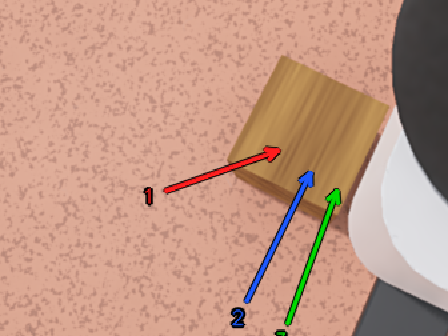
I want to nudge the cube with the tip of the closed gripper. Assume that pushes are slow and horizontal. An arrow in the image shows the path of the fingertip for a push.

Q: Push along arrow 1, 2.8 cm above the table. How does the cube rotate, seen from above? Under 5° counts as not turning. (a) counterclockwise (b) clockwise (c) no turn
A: c
